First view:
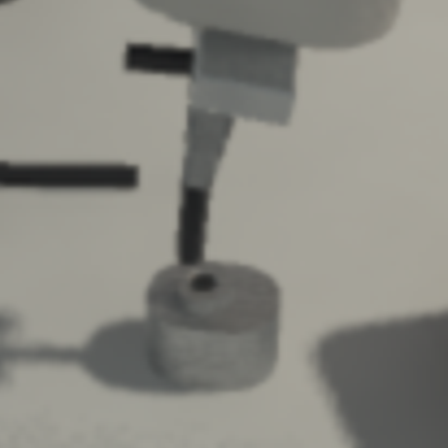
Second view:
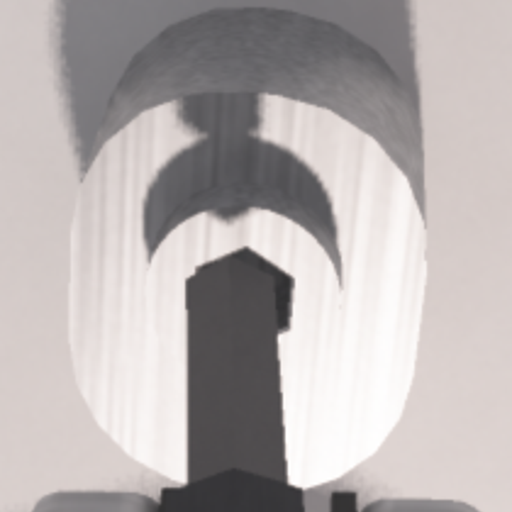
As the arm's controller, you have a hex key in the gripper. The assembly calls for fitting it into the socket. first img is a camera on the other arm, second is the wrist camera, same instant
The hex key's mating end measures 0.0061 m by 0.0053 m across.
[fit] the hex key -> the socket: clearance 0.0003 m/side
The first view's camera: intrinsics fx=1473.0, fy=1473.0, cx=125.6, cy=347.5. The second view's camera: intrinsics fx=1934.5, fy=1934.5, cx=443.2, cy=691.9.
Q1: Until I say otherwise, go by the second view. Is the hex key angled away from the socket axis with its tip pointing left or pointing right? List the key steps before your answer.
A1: Tip at (230, 297)
20 mm back along its center line: (237, 482)
If it were straight, that would be at (203, 462)
The difference has a component of 37.3 px right
At about 18.99 px/mm, that's 37.3 / 18.99 = 2.0 mm
Its tail end leans asin(2.0 / 20) = 6° that way, so its tip points left
Answer: left
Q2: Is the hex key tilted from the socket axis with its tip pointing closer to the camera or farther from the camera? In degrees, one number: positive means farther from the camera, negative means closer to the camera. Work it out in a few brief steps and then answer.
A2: Tip at (230, 297)
20 mm back along its center line: (237, 482)
If it were straight, that would be at (203, 462)
The difference has a component of 15.4 px farther from the camera
At about 16.25 px/mm, that's 15.4 / 16.25 = 0.9 mm
Its tail end leans asin(0.9 / 20) = 3° that way, so its tip points closer to the camera
Answer: -3
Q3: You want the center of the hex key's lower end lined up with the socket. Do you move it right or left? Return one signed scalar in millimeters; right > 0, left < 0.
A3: 0.8
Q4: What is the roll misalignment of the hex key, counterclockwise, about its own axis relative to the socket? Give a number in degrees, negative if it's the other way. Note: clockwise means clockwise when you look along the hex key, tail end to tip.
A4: 6
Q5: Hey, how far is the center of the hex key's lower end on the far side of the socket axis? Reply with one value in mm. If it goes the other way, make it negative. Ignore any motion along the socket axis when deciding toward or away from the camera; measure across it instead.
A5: -2.9
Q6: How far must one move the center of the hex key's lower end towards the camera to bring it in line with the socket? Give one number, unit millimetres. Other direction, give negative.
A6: -2.9
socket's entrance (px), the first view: (203, 281)
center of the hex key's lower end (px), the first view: (189, 259)
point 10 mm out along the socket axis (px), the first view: (203, 244)
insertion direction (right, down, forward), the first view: [0.02, 0.74, 0.67]
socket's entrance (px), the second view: (243, 299)
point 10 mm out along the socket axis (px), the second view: (232, 371)
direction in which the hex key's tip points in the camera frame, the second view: [-0.10, -0.65, 0.75]
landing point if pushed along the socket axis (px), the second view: (237, 256)
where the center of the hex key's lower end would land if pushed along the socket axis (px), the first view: (189, 281)
